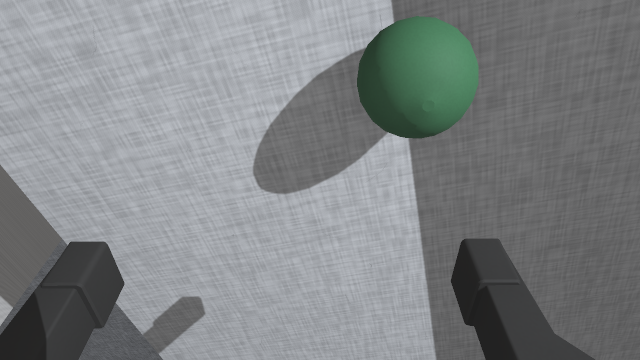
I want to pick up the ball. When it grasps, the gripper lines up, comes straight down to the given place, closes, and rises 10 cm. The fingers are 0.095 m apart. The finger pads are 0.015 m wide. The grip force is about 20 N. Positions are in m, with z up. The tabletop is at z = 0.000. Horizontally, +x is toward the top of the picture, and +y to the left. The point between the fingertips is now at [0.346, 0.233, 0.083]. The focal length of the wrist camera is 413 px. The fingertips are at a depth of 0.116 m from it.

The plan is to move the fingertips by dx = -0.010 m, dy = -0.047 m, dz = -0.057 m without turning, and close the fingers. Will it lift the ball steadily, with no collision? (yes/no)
no

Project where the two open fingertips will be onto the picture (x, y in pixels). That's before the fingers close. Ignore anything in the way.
[293, 174] and [527, 173]

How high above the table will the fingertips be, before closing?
0.027 m

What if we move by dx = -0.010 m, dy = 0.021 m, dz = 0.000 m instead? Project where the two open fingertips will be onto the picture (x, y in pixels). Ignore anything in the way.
[55, 286] and [377, 284]

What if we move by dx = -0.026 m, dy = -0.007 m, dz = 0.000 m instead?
[163, 320] and [461, 317]

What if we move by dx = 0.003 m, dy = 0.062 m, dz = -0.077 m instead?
[41, 123] and [264, 121]

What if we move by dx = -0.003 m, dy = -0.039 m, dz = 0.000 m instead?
[257, 270] and [590, 267]
